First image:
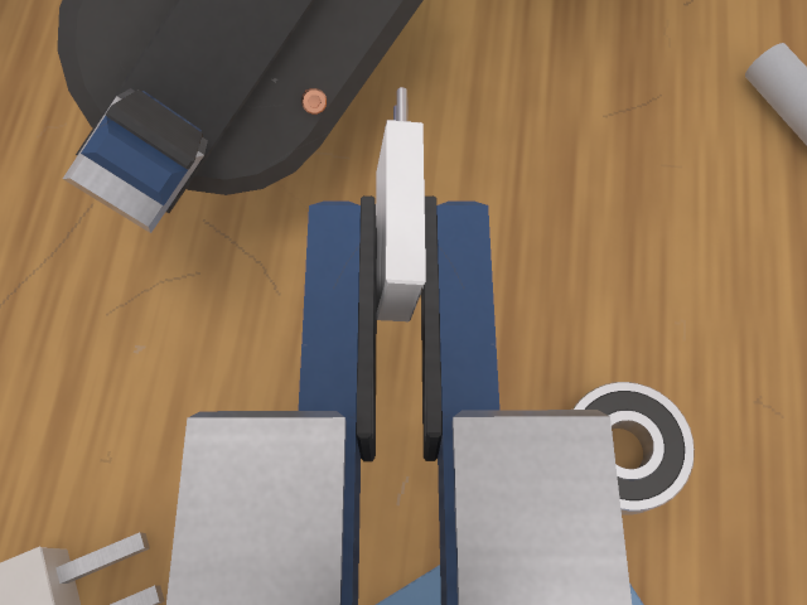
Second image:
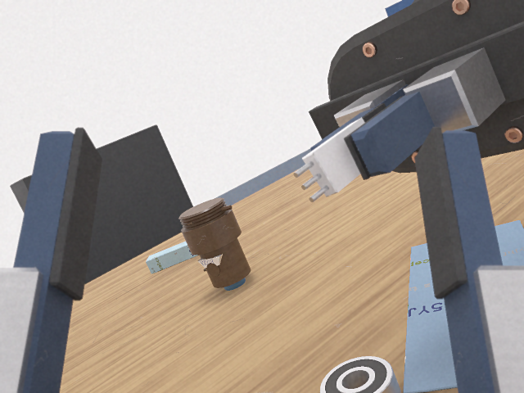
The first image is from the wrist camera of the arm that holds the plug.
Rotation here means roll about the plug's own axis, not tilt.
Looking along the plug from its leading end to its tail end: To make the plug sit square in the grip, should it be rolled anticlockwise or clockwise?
Clockwise
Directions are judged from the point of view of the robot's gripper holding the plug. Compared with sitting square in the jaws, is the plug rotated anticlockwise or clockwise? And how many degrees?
Clockwise, 8°
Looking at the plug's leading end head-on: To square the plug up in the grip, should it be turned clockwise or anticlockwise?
Clockwise
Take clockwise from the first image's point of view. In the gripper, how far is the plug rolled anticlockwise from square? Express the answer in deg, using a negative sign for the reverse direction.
-8
